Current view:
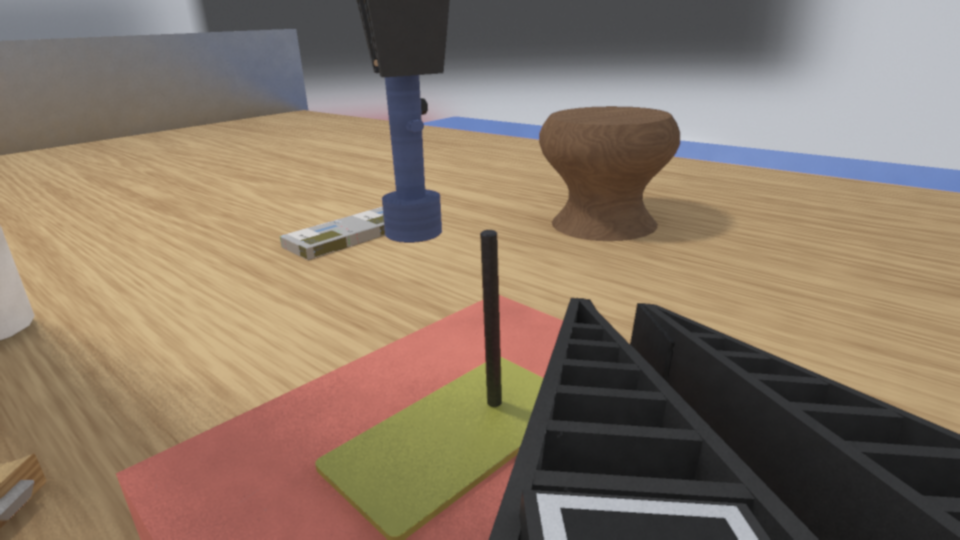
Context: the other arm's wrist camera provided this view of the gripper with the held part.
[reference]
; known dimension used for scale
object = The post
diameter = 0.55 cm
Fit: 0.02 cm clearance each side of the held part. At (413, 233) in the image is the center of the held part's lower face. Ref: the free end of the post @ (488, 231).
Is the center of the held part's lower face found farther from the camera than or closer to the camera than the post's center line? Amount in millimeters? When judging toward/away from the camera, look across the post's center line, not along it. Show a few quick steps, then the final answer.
Lower end at (413, 233), post at (488, 231)
Gap along the axis ≈ 10.4 mm
Pushed straight on, it lands at (417, 270)
Its miss has a component of 34.2 px closer to the camera
Scale that way ≈ 1.26 px/mm
Offset = 34.2 / 1.26 = 27.1 mm
Answer: 27.1 mm closer
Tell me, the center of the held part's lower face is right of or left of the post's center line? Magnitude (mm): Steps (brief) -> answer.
Lower end at (413, 233), post at (488, 231)
Gap along the axis ≈ 10.4 mm
Pushed straight on, it lands at (417, 270)
Its miss has a component of 73.2 px left
Scale that way ≈ 3.47 px/mm
Offset = 73.2 / 3.47 = 21.1 mm
Answer: 21.1 mm left
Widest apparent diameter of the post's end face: 14 px
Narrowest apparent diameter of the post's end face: 5 px
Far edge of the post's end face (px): (488, 229)
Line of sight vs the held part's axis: 71°
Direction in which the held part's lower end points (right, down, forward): [0.02, 0.92, 0.39]
